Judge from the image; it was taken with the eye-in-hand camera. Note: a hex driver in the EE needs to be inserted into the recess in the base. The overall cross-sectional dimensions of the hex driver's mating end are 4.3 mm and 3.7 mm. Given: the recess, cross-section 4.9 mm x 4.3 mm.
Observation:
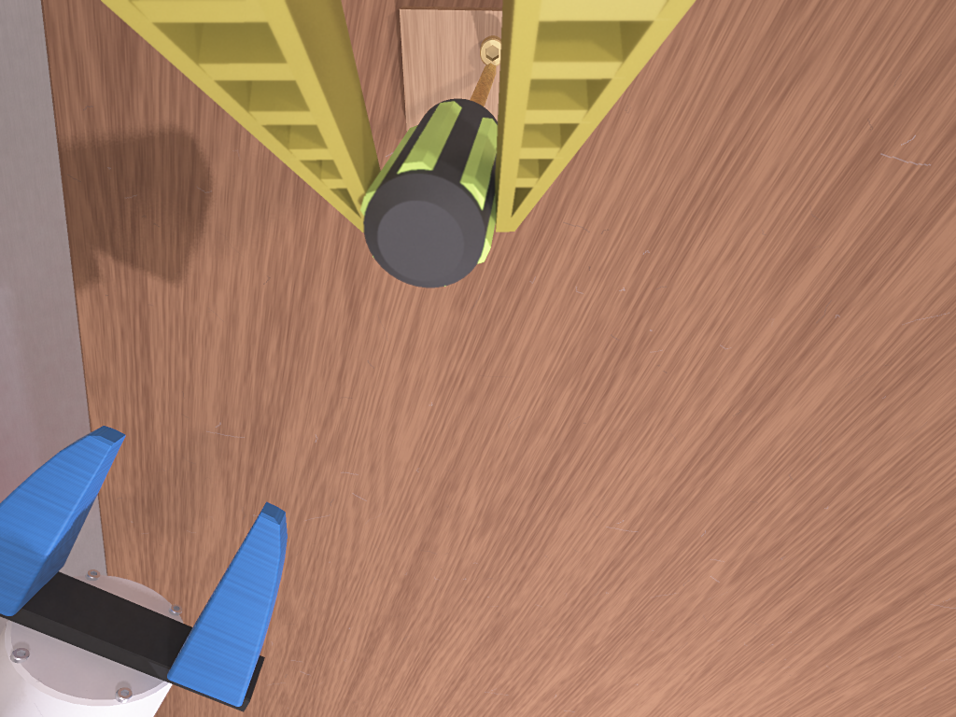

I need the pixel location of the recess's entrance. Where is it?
(492, 53)
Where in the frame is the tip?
(490, 69)
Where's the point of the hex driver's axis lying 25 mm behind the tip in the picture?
(483, 87)
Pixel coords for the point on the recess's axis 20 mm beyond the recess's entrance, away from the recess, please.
(491, 65)
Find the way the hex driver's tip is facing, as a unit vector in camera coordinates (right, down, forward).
[0.10, -0.60, 0.79]
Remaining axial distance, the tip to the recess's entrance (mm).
Can't tell exactly when looking along the axis: about 0 to 10 mm. A side view would settle it.
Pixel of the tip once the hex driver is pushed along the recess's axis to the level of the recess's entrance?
(490, 69)
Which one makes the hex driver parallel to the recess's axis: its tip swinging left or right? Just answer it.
Left
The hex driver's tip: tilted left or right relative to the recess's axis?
Right
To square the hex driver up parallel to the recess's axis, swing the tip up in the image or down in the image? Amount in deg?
0°
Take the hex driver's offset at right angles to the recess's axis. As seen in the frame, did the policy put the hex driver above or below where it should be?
Below
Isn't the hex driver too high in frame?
No
